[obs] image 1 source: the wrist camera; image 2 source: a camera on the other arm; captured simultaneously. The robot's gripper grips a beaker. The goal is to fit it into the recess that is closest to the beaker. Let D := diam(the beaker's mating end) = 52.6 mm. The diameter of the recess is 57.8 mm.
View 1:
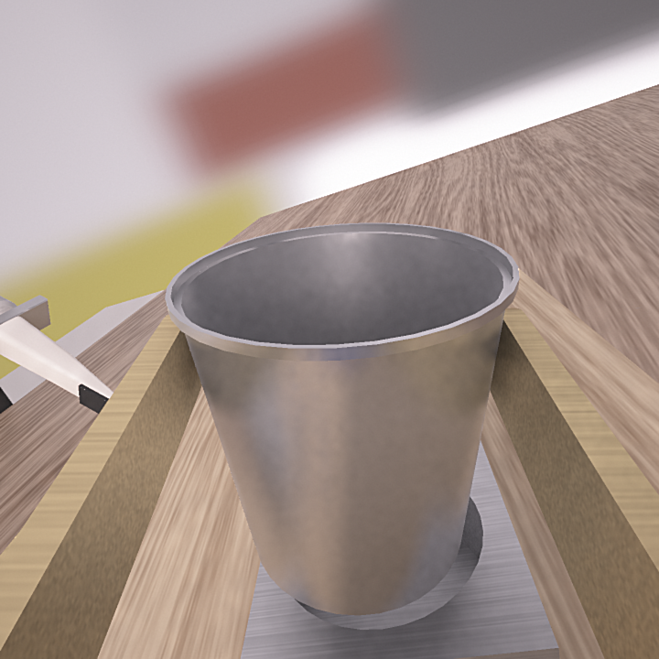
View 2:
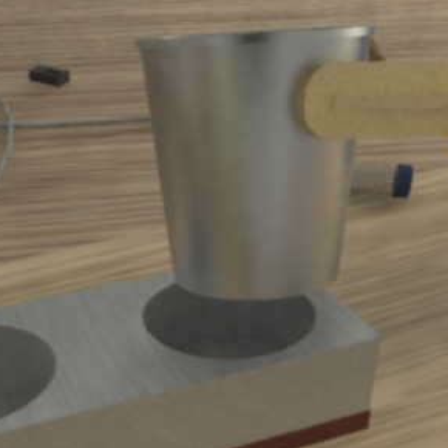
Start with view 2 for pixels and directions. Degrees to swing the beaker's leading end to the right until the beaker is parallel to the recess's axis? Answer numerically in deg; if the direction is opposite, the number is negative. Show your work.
Leading end at (255, 273)
50 mm back along its center line: (254, 104)
If it were straight, that would be at (260, 109)
The difference has a component of 6.2 px to the left
At about 3.53 px/mm, that's 6.2 / 3.53 = 1.8 mm
Its rear end leans asin(1.8 / 50) = 2° that way, so its leading end points to the right
Final answer: -2
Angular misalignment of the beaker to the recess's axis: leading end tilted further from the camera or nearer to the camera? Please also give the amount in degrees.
nearer, 9°
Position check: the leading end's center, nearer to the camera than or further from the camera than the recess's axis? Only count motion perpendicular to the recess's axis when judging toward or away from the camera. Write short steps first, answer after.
View 2: leading end at (255, 273), recess at (228, 312)
View 1: leading end at (356, 517), recess at (377, 531)
Let g be the gap along the axis, d the offset away from view 2's camera, and s the offset to the right in view 2
s ≈ 8.5 mm
In view 2 it looks 12.4 mm out along the axis: 0.87 g + 0.49 d - 0.01 s = 12.4
In view 1 it looks -4.3 mm across the axis (right is positive): 0.82 d - 0.57 s = -4.3
Solving: g = 14.0 mm, d = 0.7 mm
Final answer: further
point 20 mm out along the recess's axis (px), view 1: (362, 476)
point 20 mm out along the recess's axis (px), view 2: (229, 256)
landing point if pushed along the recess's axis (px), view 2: (254, 311)
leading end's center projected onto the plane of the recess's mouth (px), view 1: (367, 556)
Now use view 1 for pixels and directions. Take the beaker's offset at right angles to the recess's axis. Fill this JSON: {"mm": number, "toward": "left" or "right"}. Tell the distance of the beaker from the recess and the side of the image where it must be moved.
{"mm": 4.4, "toward": "right"}
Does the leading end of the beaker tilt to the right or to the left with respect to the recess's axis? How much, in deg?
left, 9°
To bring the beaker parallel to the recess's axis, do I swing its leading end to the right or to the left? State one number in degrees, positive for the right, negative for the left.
9
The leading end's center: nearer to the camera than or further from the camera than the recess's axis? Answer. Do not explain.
nearer
